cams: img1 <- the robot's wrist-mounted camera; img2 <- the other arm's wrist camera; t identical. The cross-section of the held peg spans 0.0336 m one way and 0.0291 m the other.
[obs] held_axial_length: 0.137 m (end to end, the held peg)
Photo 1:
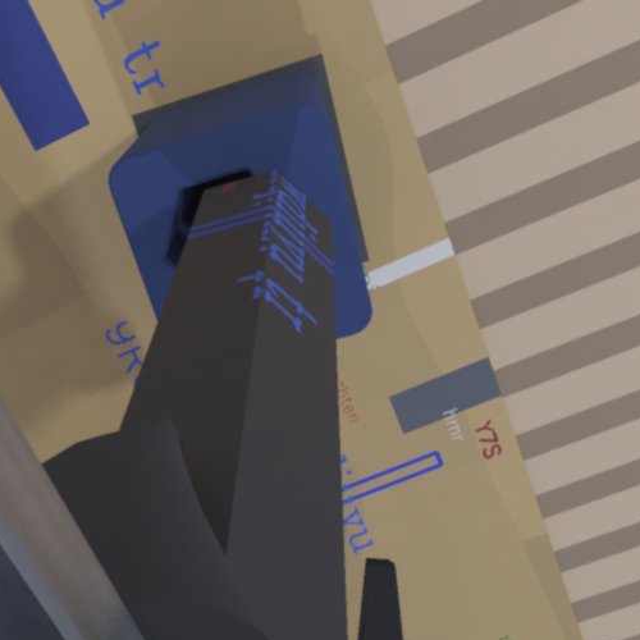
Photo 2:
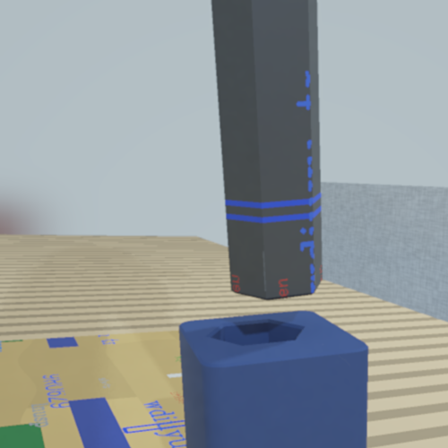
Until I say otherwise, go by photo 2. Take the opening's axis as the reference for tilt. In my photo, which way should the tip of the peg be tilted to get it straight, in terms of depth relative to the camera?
Toward the camera

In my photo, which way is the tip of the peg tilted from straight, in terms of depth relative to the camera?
Away from the camera

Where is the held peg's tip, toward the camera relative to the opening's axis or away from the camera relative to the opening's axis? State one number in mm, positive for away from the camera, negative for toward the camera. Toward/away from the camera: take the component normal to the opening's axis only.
3.9

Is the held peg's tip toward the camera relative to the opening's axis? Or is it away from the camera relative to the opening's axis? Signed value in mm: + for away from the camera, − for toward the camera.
3.9

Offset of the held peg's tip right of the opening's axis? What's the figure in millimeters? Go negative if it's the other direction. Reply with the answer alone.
7.8

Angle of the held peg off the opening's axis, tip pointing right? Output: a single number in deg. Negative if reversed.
1
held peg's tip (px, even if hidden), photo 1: (259, 240)
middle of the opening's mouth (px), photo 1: (229, 239)
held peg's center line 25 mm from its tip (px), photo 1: (252, 283)
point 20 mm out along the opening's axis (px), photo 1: (224, 264)
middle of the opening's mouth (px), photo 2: (256, 331)
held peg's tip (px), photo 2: (277, 288)
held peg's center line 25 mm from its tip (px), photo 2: (274, 216)
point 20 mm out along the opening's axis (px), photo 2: (254, 274)
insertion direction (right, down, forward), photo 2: [0.02, 0.97, 0.25]
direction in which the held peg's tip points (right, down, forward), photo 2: [0.04, 0.95, 0.32]
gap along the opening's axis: 14.5 mm
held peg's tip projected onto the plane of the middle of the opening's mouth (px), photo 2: (278, 327)
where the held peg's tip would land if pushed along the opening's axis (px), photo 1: (261, 223)
